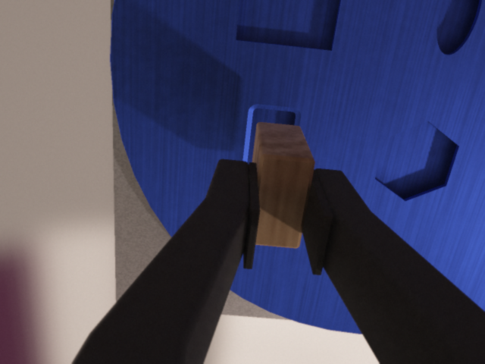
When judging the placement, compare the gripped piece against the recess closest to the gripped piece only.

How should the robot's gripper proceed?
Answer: It's lined up and straight, so guide it straight in.
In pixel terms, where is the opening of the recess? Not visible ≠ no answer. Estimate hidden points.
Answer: x=269, y=148
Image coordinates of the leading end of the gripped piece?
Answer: x=273, y=162
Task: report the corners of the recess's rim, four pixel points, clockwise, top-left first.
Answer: x=253, y=108, x=296, y=112, x=285, y=185, x=245, y=181
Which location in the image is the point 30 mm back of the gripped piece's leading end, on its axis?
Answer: x=280, y=199
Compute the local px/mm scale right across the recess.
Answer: 2.5
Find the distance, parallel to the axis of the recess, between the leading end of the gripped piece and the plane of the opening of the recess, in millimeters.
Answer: 15 mm
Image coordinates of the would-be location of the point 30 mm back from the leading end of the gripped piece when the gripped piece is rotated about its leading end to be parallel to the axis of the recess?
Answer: x=280, y=198
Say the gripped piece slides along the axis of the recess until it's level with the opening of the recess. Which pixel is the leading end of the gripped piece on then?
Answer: x=270, y=148
